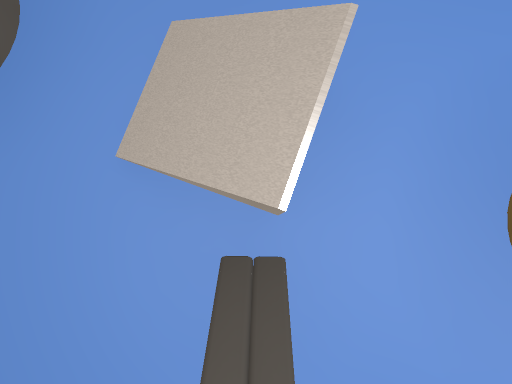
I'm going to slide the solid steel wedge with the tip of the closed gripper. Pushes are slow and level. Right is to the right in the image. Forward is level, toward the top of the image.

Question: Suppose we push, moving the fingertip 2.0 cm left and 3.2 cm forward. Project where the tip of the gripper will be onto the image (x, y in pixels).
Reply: (192, 161)

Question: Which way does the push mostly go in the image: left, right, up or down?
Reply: up

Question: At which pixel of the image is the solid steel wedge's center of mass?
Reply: (243, 111)

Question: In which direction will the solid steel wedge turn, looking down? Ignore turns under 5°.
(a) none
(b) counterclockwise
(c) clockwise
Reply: c
